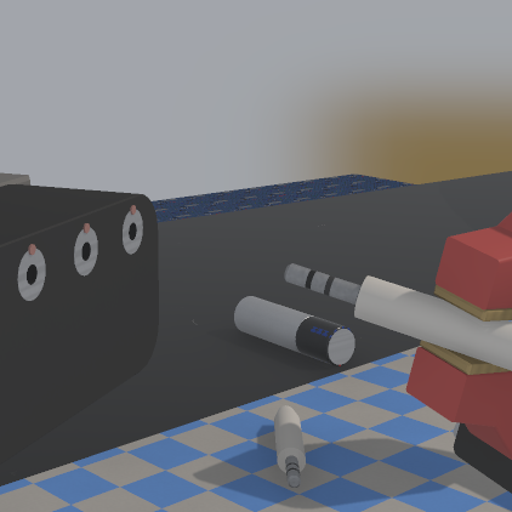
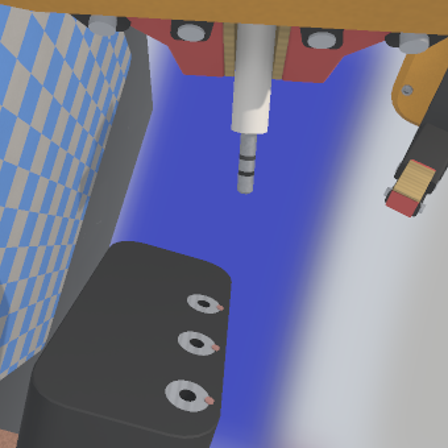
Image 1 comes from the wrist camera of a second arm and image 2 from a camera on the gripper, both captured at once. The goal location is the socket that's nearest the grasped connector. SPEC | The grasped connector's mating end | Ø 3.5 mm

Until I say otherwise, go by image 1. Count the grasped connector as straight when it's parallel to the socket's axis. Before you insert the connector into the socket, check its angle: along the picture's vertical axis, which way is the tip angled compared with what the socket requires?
Up
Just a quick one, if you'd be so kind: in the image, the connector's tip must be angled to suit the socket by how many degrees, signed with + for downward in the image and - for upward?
+12°
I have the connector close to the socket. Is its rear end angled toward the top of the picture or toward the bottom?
Bottom
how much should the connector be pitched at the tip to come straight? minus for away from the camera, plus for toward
-4°
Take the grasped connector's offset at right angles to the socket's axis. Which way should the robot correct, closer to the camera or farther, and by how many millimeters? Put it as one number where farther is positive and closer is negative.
-1.2 mm
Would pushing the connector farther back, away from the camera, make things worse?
Yes
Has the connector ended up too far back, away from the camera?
Yes
